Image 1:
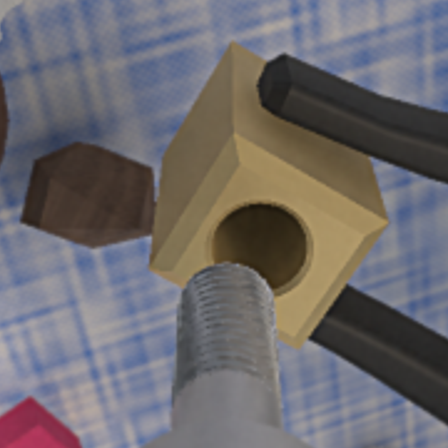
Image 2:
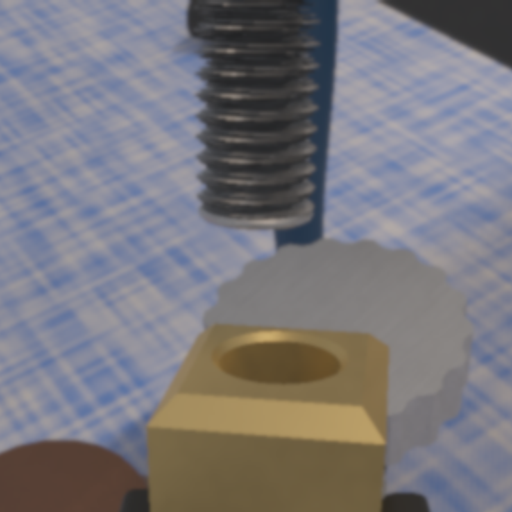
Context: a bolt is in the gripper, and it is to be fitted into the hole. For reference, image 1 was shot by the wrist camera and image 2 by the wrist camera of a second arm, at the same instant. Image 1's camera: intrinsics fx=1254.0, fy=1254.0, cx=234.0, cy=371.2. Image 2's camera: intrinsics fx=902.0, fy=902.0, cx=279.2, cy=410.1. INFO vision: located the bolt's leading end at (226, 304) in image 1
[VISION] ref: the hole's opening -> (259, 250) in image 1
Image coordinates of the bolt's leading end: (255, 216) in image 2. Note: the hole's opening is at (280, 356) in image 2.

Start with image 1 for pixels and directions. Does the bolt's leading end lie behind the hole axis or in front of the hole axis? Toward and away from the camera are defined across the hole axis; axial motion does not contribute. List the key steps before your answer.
Image 1: leading end at (226, 304), hole at (259, 250)
Image 2: leading end at (255, 216), hole at (280, 356)
Let g be the gap along the axis, d the offset away from image 1's camera, and s the offset to the right in image 1
s ≈ -4.4 mm
In image 1 it looks 6.3 mm out along the axis: 0.4 g + 0.92 d + 0.03 s = 6.3
In image 2 it looks 14.1 mm out along the axis: 0.92 g - 0.17 d - 0.34 s = 14.1
Solving: g = 13.9 mm, d = 1.0 mm
=> behind
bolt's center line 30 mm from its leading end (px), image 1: (226, 434)
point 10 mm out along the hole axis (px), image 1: (261, 283)
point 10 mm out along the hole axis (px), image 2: (282, 263)
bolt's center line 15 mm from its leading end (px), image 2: (256, 57)
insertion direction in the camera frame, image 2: [-0.02, 0.90, 0.44]
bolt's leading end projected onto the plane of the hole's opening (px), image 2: (254, 343)
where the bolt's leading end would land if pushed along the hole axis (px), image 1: (226, 258)
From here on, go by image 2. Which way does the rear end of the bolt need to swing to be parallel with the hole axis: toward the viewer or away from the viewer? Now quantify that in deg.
0°
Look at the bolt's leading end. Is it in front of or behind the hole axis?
behind
